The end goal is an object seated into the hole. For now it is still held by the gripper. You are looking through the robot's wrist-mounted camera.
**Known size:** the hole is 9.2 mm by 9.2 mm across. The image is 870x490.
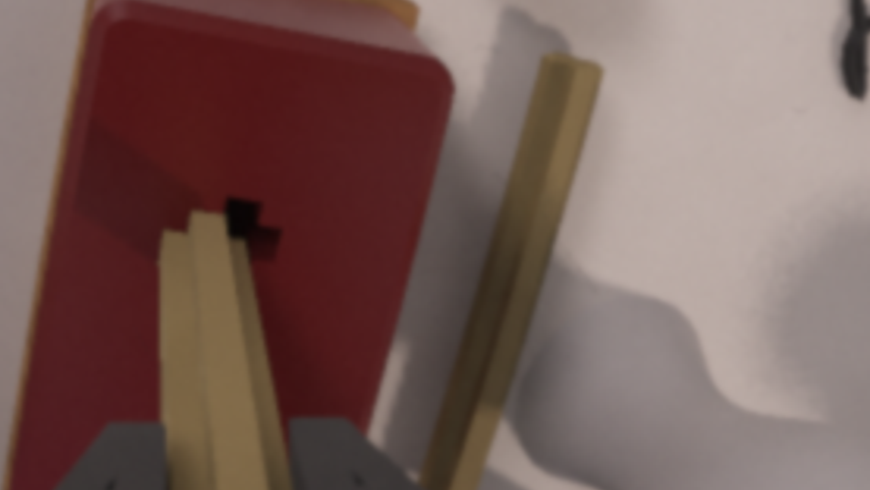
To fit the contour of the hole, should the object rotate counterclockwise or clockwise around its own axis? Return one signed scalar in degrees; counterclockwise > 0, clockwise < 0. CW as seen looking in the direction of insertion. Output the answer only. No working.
-3

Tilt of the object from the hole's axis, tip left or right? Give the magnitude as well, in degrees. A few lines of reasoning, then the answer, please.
Tip at (201, 249)
30 mm back along its center line: (214, 372)
If it were straight, that would be at (214, 372)
The difference has a component of 0.0 px left
At about 11.82 px/mm, that's 0.0 / 11.82 = 0.0 mm
Its back end leans asin(0.0 / 30) = 0° that way
So: 0 degrees

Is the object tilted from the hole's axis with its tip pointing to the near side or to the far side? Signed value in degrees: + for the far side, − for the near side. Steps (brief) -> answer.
If it were straight, the object would be seen about 21° from end-on
It's seen about 21° from end-on
Its back end leans 21 - 21 = 0°
So: 0

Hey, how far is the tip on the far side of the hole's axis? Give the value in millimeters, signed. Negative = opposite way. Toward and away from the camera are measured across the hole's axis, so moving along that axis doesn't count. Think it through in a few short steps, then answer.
Tip at (201, 249), hole at (236, 239)
Gap along the axis ≈ 0.9 mm
Pushed straight in, it lands at (201, 245)
Its miss has a component of 2.1 px to the far side
Scale that way ≈ 8.74 px/mm
Offset = 2.1 / 8.74 = 0.2 mm
So: 0.2

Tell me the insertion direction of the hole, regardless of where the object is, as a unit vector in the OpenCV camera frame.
[-0.09, -0.14, 0.99]

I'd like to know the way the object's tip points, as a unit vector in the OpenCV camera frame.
[-0.09, -0.14, 0.99]

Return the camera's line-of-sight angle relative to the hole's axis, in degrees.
21

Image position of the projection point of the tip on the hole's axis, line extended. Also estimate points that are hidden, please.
(237, 242)
